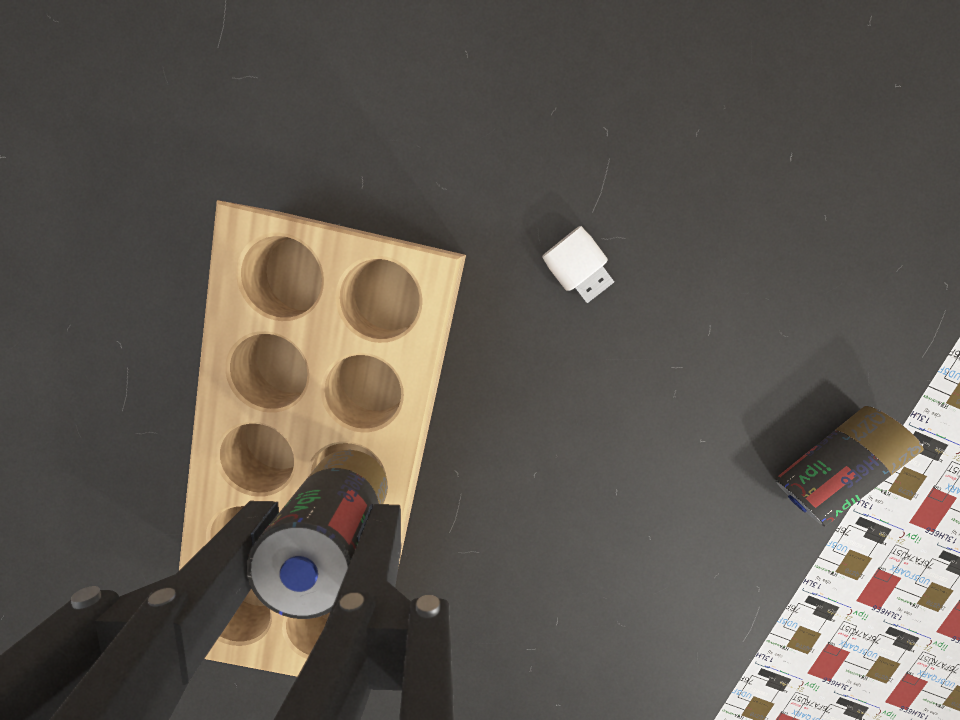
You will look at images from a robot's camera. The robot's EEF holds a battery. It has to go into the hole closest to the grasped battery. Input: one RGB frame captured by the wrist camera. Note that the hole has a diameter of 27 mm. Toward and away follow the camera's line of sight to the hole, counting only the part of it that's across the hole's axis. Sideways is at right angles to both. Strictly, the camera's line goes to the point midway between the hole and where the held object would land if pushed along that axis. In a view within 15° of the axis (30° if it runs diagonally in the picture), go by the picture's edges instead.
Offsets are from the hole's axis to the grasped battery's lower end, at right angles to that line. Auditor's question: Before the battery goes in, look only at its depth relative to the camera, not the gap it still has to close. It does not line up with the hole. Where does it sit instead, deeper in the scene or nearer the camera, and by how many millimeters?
Nearer the camera, 4.2 mm

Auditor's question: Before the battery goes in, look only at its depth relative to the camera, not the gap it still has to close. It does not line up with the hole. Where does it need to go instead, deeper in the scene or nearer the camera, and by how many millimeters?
Deeper in the scene, 4.2 mm

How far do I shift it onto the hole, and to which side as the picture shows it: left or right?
2.2 mm to the left

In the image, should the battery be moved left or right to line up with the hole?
Left

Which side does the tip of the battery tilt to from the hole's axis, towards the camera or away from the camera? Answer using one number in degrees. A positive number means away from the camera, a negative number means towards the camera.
3

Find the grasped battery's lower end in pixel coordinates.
(350, 485)

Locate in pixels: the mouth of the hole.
(346, 478)

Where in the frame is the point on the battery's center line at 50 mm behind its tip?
(299, 572)

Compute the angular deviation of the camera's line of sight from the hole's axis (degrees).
30 degrees

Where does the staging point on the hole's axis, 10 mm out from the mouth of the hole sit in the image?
(338, 492)

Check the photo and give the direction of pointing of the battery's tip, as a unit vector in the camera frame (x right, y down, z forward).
[-0.02, -0.17, 0.99]

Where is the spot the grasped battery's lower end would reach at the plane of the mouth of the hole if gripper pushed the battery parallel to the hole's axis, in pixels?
(357, 472)

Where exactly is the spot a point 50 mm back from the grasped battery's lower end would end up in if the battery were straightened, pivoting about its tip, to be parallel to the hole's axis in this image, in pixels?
(296, 581)
